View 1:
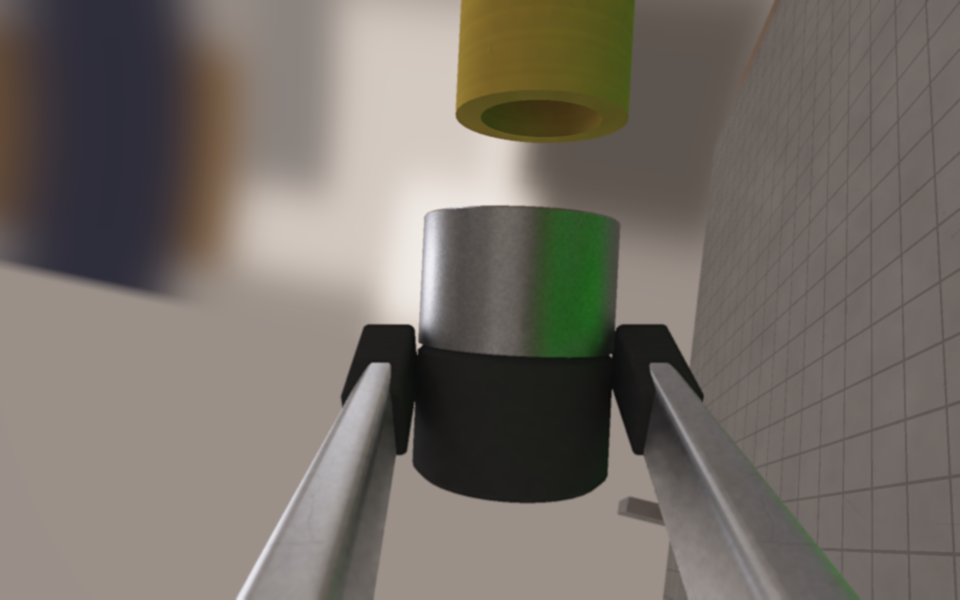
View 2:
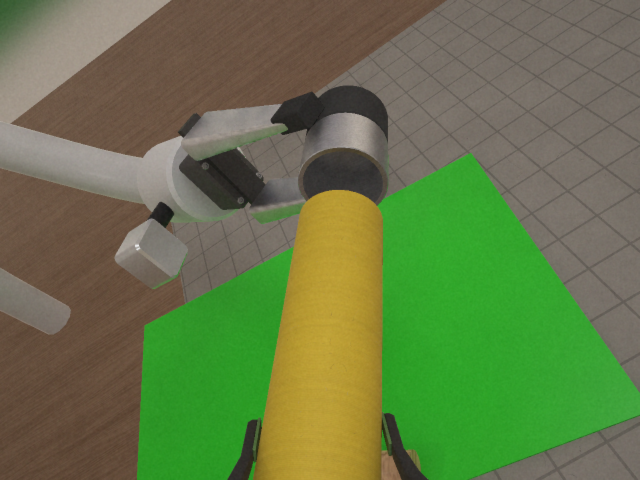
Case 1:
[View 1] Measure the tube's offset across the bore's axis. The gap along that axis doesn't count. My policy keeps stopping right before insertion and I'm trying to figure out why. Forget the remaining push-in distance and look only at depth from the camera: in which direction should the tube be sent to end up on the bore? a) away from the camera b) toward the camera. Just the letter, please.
a

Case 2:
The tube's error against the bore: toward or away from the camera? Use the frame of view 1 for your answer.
Toward

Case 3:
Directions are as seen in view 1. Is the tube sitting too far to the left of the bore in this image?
No

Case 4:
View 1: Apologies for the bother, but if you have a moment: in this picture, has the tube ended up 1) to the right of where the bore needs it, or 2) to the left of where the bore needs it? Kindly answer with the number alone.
1

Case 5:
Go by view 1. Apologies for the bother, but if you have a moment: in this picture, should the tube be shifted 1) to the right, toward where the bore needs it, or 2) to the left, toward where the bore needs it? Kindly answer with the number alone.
2
